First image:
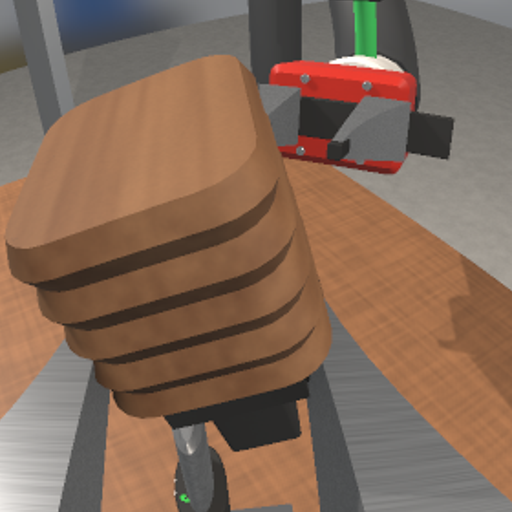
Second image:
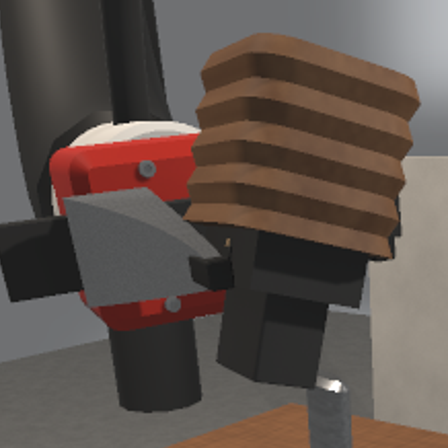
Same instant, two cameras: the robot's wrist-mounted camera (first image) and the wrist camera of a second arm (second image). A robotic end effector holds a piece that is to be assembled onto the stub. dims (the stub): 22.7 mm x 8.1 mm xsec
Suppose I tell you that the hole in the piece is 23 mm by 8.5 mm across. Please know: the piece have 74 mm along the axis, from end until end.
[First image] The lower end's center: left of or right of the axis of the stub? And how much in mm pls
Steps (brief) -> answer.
Lower end at (260,391), stub at (186,412)
Gap along the axis ≈ 3.0 mm
Pushed straight on, it lands at (260,398)
Its miss has a component of 75.9 px right
Scale that way ≈ 4.03 px/mm
Offset = 75.9 / 4.03 = 18.8 mm
So: 18.8 mm right
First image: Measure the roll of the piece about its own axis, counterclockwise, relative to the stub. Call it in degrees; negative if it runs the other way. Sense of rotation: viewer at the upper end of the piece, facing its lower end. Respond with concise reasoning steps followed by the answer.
Across its lower end, its midline runs from (228,399) to (293,383)
Matched to the stub, that would run from (228,400) to (293,382)
So it's rolled about 2° clockwise
So: -2
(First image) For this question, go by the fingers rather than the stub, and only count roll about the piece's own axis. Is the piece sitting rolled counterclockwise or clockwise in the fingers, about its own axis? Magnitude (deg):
1° counterclockwise
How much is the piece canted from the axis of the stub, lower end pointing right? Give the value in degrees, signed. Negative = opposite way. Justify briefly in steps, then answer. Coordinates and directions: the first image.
Lower end at (260,391)
50 mm back along its center line: (185,241)
If it were straight, that would be at (253,220)
The difference has a component of 70.3 px left
At about 5.37 px/mm, that's 70.3 / 5.37 = 13.1 mm
Its upper end leans asin(13.1 / 50) = 15° that way, so its lower end points right
So: 15
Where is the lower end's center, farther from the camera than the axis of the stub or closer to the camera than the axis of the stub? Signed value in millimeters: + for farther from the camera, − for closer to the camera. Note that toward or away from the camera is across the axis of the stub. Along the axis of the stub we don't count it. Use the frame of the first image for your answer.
1.5
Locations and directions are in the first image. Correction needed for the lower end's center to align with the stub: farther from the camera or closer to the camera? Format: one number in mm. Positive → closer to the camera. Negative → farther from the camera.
1.5
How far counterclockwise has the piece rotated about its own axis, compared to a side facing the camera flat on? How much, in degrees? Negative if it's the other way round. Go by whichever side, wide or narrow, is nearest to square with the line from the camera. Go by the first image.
-16
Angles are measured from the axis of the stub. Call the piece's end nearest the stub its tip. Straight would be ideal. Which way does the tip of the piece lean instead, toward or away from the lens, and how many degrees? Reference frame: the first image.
Away from the lens, 2°
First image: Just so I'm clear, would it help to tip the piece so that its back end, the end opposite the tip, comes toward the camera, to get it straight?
No
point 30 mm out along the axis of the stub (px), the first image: (169,326)
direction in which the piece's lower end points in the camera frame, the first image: [0.35, 0.70, 0.63]
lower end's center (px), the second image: (263,375)
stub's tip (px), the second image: (326,374)
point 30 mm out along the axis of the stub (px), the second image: (320,261)
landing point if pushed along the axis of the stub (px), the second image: (264,386)
